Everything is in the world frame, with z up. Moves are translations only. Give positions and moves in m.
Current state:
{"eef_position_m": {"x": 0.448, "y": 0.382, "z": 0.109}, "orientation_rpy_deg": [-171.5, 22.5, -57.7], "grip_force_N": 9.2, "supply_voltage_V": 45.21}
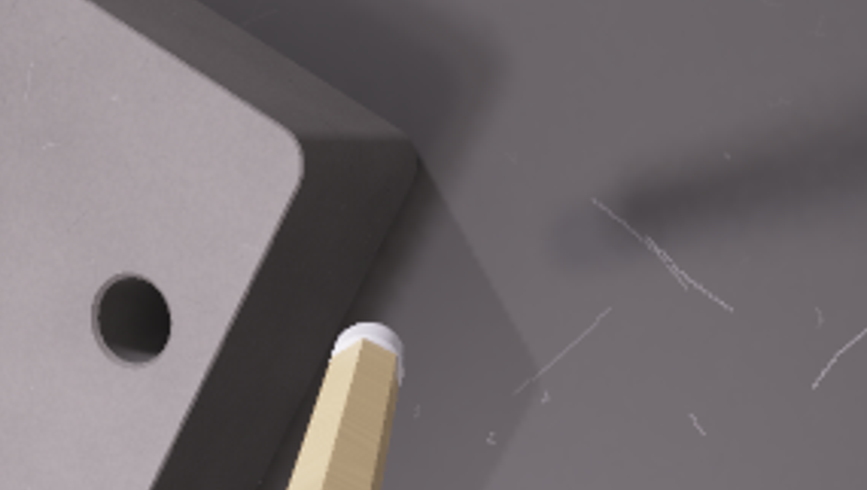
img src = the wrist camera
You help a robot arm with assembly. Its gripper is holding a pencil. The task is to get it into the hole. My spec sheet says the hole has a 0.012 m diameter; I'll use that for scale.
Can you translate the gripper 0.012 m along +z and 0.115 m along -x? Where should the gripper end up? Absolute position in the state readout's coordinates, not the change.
{"x": 0.333, "y": 0.382, "z": 0.121}
